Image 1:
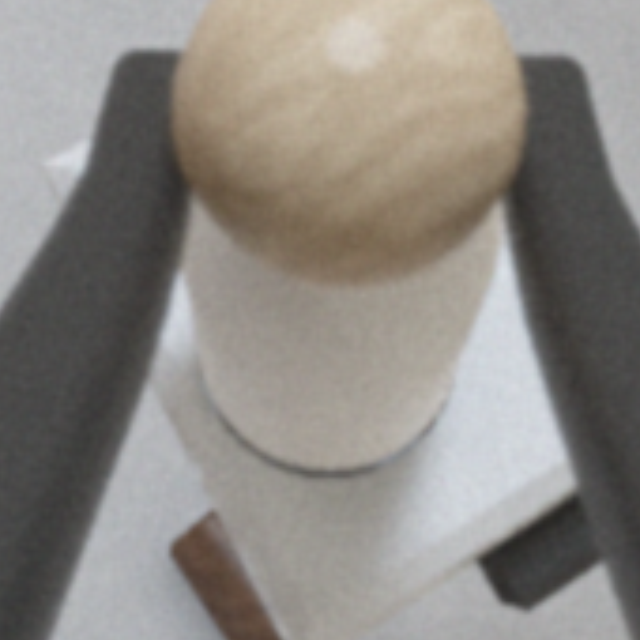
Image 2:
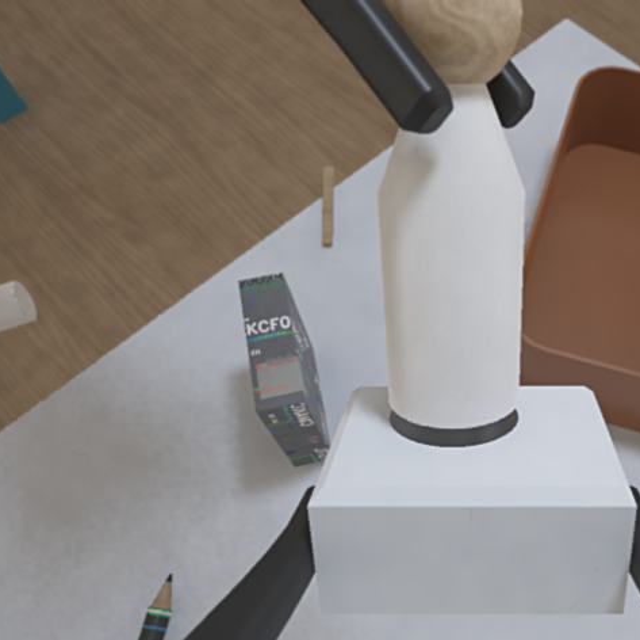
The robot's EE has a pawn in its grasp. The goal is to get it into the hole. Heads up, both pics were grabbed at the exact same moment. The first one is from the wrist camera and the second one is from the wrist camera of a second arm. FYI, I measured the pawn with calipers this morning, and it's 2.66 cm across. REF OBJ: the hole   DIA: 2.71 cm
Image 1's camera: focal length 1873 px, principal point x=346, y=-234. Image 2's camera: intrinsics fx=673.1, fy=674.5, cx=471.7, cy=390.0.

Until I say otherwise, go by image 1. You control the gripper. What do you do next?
It's lined up and straight, so slide it straight in.
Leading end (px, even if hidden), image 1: x=329, y=331
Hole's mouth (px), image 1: x=329, y=339
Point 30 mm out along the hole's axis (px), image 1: x=334, y=265
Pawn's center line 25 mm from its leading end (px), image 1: x=334, y=269
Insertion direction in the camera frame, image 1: [-0.03, 0.48, 0.88]
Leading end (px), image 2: x=454, y=399
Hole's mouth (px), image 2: x=454, y=415
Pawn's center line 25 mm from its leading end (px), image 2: x=452, y=281
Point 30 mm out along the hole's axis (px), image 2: x=452, y=274
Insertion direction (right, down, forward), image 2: [0.00, 0.91, 0.42]
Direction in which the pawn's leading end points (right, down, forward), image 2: [0.00, 0.91, 0.42]
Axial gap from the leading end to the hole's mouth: 0.004 m
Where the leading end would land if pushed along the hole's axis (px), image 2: x=454, y=415
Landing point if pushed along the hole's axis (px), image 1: x=329, y=339
